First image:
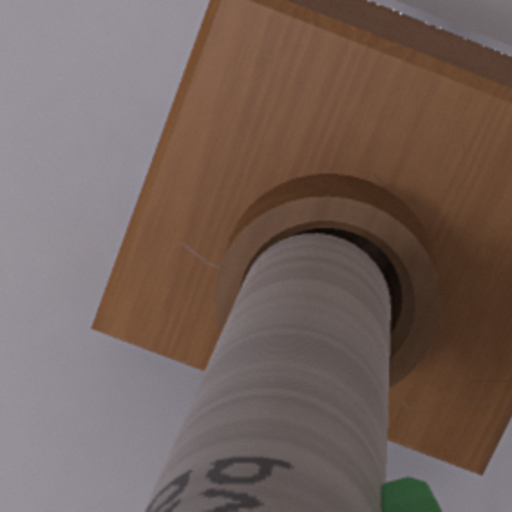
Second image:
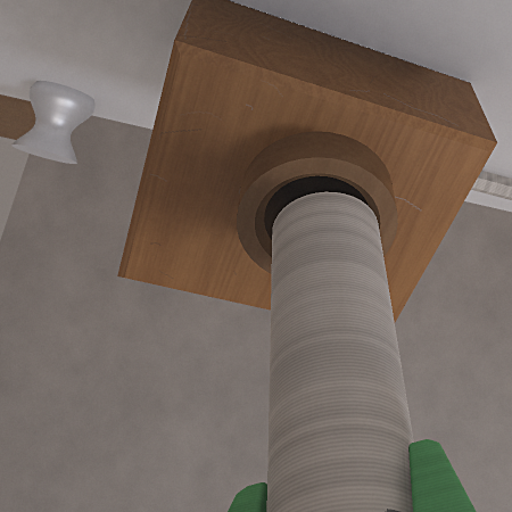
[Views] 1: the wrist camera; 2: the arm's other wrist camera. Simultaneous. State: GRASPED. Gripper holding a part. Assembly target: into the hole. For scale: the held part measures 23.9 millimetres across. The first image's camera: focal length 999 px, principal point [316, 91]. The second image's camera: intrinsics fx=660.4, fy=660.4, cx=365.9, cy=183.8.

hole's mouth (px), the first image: [326, 303]
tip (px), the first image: [315, 305]
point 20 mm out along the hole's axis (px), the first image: [320, 366]
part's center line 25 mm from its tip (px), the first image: [299, 375]
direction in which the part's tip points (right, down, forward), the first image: [0.08, -0.16, 0.98]
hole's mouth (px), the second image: [317, 225]
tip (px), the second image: [325, 232]
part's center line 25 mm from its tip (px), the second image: [332, 320]
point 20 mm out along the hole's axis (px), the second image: [318, 286]
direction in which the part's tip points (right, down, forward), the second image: [-0.10, -0.63, 0.77]
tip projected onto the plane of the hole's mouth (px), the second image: [325, 227]
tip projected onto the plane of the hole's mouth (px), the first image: [316, 300]

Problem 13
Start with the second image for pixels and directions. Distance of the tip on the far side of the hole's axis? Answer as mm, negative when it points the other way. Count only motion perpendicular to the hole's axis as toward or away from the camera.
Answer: 0.5

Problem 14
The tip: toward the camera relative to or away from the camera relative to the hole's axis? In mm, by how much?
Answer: away, 0.5 mm

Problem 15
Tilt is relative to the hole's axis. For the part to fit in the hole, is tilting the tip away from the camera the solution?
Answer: Yes

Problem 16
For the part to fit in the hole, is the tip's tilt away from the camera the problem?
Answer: No

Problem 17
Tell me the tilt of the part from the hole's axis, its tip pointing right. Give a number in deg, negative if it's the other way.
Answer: -2

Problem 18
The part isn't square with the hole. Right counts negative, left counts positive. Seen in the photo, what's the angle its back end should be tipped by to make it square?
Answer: 2°
